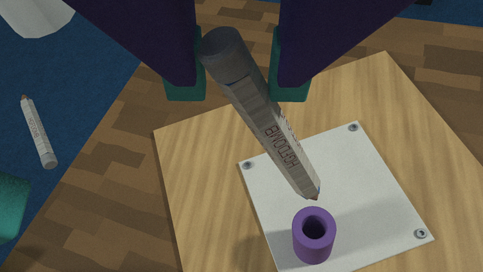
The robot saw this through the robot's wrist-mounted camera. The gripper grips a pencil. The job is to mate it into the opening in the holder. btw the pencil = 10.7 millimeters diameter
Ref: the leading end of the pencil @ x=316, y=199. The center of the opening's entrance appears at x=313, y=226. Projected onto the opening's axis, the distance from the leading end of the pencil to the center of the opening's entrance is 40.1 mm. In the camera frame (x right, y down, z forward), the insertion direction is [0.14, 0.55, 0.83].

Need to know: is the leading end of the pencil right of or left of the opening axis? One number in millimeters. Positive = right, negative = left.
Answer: 0

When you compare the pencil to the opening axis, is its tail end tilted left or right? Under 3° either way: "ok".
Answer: Left

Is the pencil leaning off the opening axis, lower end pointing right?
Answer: Yes

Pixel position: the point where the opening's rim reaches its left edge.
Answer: x=301, y=224

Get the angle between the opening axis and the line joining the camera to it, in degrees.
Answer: 19°

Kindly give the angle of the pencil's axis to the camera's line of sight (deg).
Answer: 25°

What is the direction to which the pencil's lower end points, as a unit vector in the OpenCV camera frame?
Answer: [0.40, 0.51, 0.76]

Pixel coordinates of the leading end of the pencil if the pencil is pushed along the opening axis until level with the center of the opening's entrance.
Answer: x=313, y=229

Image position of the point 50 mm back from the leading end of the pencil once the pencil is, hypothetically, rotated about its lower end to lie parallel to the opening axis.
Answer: x=322, y=134
